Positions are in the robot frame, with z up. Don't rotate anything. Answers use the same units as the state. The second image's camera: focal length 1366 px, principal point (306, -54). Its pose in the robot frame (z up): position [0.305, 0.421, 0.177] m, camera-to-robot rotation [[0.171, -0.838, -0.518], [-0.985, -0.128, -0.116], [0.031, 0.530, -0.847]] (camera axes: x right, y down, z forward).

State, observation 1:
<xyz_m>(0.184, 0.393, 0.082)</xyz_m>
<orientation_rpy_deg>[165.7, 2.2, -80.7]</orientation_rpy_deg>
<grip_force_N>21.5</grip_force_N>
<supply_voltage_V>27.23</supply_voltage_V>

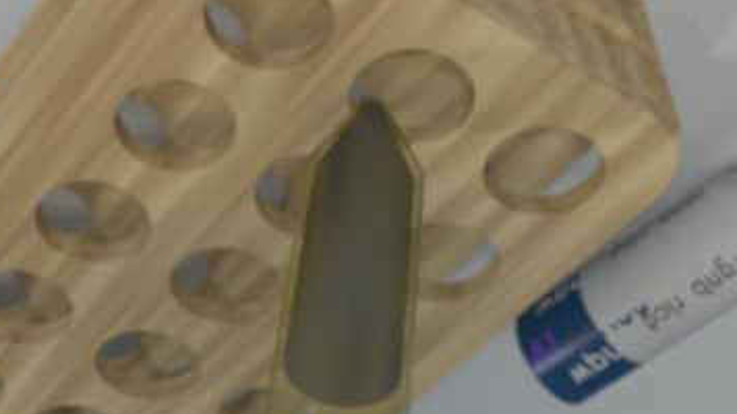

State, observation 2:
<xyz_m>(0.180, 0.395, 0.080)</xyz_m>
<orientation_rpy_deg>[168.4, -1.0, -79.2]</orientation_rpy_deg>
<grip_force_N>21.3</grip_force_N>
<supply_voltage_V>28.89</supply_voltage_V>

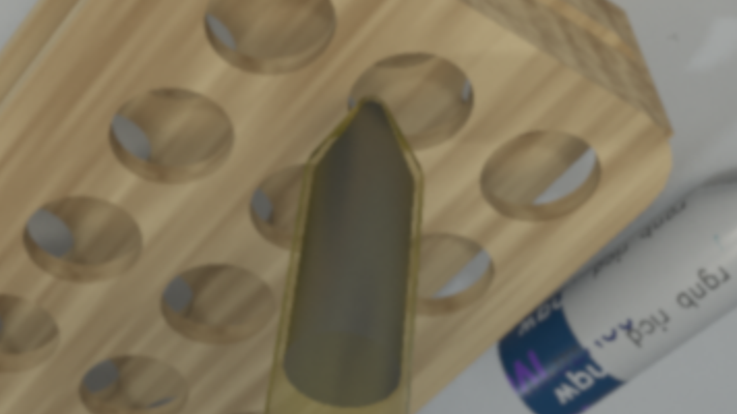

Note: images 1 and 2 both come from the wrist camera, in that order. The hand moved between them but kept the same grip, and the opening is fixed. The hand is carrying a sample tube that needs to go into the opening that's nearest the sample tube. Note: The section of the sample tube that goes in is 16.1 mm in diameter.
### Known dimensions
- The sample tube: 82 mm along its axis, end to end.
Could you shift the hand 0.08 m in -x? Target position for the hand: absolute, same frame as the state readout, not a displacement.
(0.100, 0.395, 0.080)
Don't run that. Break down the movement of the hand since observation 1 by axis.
(-0.004, 0.002, -0.002)
